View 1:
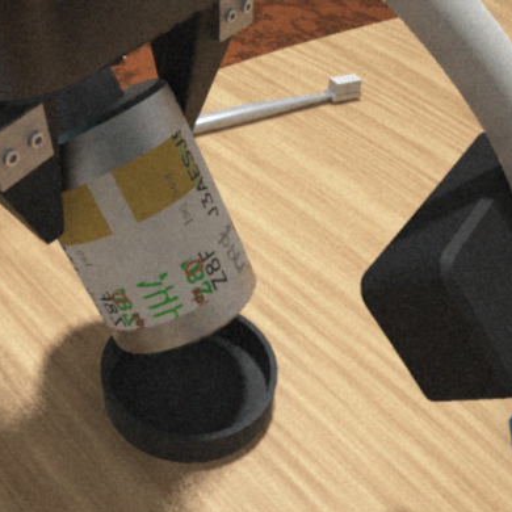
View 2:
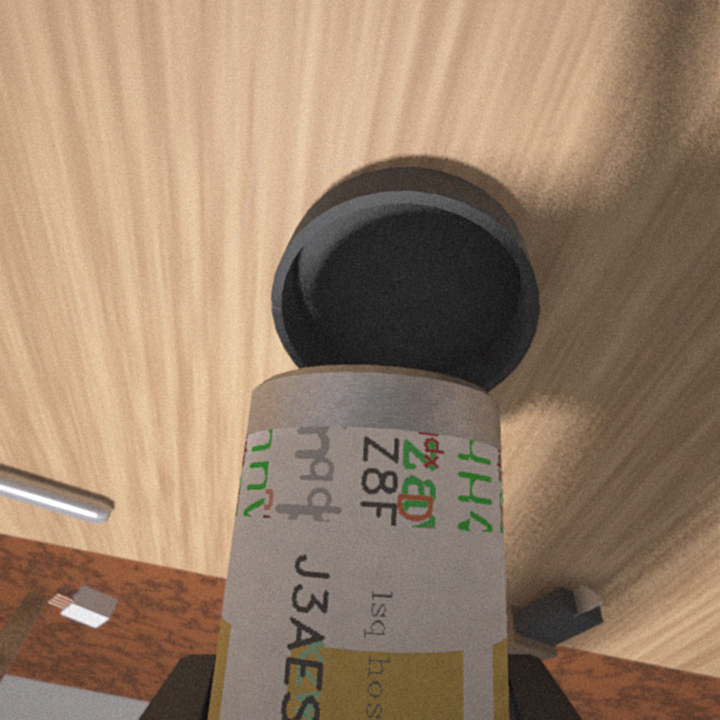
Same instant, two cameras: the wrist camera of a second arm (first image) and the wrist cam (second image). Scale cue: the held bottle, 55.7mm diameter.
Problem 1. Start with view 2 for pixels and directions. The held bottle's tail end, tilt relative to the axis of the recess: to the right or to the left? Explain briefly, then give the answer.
Leading end at (374, 399)
50 mm back along its center line: (361, 643)
If it were straight, that would be at (345, 625)
The difference has a component of 17.3 px to the right
At about 5.68 px/mm, that's 17.3 / 5.68 = 3.0 mm
Its tail end leans asin(3.0 / 50) = 3° that way, so its leading end points to the left
Answer: Right
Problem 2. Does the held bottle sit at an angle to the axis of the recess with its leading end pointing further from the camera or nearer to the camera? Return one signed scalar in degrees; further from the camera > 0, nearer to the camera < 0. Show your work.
If it were straight, the held bottle would be seen about 44° from end-on
It's seen about 76° from end-on
Its tail end leans 76 - 44 = 32° further from the camera, so its leading end points nearer to the camera
Answer: -32
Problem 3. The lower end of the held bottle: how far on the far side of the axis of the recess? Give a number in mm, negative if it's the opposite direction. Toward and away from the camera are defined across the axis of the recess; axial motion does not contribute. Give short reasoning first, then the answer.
View 2: leading end at (374, 399), recess at (401, 321)
View 1: leading end at (186, 309), recess at (189, 365)
Let g be the gap along the axis, d the offset away from view 2's camera, and s the offset to the right in view 2
s ≈ -4.3 mm
In view 2 it looks 18.3 mm out along the axis: 0.58 g + 0.82 d + 0.02 s = 18.3
In view 1 it looks -2.2 mm across the axis (right is positive): -0.77 d - 0.64 s = -2.2
Solving: g = 22.6 mm, d = 6.4 mm
Answer: 6.4
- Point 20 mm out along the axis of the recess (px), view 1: (191, 330)
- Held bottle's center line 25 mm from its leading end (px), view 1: (157, 251)
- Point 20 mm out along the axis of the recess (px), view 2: (396, 372)
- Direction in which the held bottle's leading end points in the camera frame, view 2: [0.06, -0.95, 0.31]
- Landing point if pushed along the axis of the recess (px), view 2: (382, 339)
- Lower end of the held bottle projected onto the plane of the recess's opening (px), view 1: (184, 349)
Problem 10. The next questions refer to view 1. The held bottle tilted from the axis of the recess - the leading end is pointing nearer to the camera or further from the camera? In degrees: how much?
19° nearer
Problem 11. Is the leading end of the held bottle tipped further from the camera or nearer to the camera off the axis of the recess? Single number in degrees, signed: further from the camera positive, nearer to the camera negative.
-19
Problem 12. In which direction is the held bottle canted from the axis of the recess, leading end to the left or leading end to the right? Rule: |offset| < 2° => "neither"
Right
